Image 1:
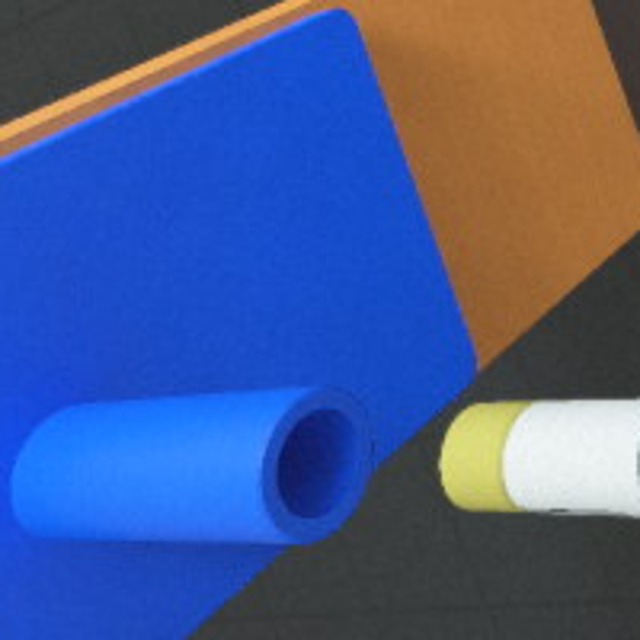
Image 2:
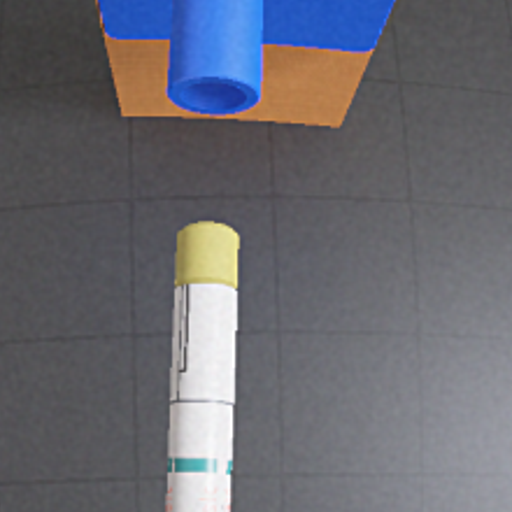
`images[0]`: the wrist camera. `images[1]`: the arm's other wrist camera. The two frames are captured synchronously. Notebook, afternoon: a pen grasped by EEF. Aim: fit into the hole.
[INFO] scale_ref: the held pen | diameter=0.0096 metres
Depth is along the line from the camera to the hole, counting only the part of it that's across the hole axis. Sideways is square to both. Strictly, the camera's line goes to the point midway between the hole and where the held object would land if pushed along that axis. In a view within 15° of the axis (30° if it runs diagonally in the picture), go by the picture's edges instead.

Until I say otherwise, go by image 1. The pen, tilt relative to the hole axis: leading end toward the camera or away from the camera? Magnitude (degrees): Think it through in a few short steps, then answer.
If it were straight, the pen would be seen about 43° from end-on
It's seen about 40° from end-on
Its rear end leans 43 - 40 = 3° toward the camera, so its leading end points away from the camera
=> Away, 3 degrees
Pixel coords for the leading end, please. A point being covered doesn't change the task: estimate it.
(472, 455)
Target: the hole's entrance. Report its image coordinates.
(319, 462)
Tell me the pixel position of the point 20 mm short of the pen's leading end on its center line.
(611, 456)
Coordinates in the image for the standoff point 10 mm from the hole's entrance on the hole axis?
(379, 460)
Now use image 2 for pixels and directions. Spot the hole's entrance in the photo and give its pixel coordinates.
(213, 96)
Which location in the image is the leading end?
(207, 230)
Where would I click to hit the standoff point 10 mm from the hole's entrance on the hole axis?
(211, 149)
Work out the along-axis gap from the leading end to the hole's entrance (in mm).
24.0 mm
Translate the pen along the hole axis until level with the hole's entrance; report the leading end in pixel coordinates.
(213, 97)
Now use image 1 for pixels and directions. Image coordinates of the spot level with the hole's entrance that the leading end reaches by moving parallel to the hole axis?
(321, 460)
